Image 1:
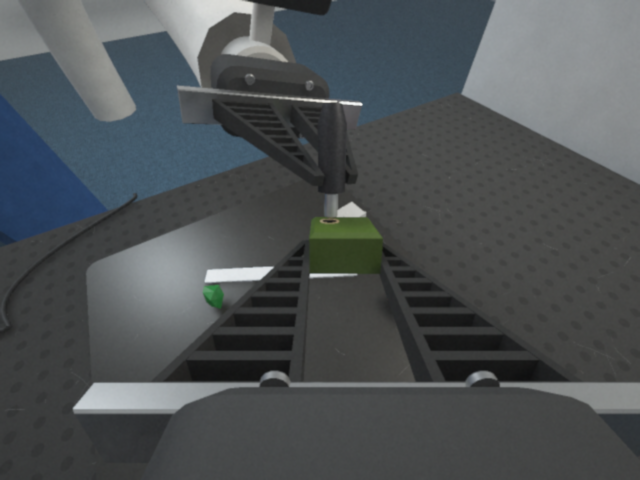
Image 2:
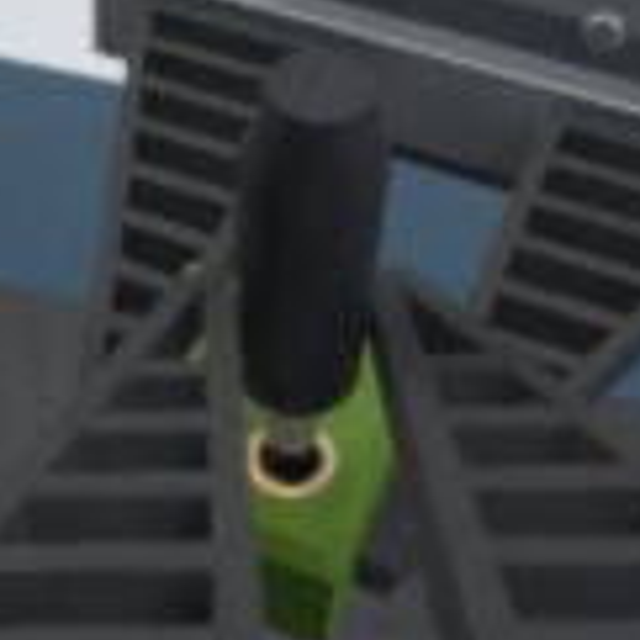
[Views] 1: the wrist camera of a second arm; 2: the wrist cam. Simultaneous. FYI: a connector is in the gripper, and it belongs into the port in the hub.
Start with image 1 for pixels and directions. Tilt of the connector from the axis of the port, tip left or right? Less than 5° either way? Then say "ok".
ok
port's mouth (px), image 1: x=329, y=221
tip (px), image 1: x=331, y=217
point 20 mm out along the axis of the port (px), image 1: x=330, y=173
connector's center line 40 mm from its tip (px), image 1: x=332, y=114
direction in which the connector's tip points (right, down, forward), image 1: [0.00, 0.95, 0.31]
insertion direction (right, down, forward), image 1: [0.00, 0.95, 0.31]
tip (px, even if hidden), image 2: x=290, y=433
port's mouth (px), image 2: x=290, y=457
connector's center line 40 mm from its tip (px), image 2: x=317, y=124
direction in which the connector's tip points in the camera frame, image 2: [0.02, 0.61, 0.79]
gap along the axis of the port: 0.2 cm
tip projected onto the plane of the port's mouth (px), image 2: x=289, y=444
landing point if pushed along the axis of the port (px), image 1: x=331, y=221
